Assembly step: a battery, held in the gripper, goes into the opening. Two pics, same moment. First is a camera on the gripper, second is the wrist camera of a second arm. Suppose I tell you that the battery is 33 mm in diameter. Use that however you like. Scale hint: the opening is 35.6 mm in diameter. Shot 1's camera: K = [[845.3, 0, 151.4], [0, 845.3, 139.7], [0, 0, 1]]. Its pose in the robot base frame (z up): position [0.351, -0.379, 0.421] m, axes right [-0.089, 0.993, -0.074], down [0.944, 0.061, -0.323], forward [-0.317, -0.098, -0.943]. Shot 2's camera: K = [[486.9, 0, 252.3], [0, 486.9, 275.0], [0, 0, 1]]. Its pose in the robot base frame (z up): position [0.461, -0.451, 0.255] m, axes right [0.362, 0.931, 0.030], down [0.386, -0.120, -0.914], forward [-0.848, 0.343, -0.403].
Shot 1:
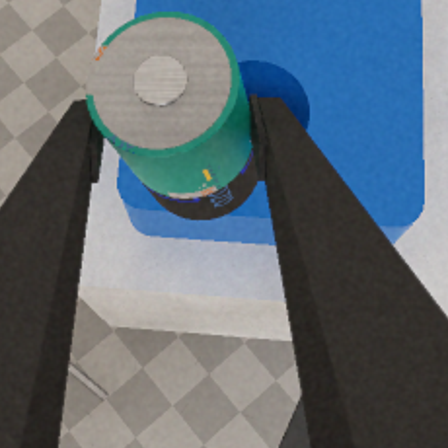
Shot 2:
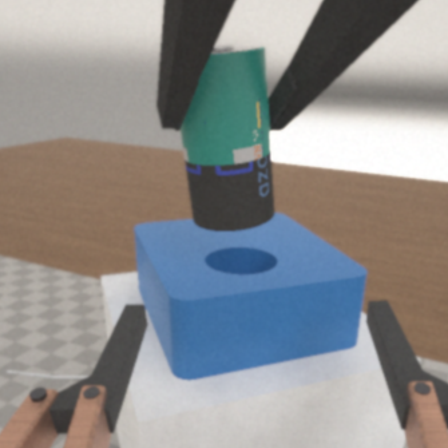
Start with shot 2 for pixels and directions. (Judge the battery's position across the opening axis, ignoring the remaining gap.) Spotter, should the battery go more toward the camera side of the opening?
No
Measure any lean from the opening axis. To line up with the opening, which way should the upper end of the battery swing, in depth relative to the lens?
Away from the lens
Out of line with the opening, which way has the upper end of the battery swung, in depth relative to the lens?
Toward the lens
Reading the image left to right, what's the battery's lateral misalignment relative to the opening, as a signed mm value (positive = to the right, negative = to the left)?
-3.6 mm
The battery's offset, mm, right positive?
-3.6 mm
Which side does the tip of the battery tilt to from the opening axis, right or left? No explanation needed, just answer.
right
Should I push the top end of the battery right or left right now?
Right
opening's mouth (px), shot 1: (254, 111)
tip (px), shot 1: (202, 162)
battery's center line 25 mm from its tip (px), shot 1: (187, 134)
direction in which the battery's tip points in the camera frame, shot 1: [0.20, 0.30, 0.93]
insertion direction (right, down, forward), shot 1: [0.07, 0.32, 0.94]
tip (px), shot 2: (234, 216)
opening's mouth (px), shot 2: (241, 260)
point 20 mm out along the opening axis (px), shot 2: (242, 220)
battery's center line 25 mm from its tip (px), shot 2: (227, 154)
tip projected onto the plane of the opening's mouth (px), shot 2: (232, 287)
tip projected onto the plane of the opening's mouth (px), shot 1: (204, 192)
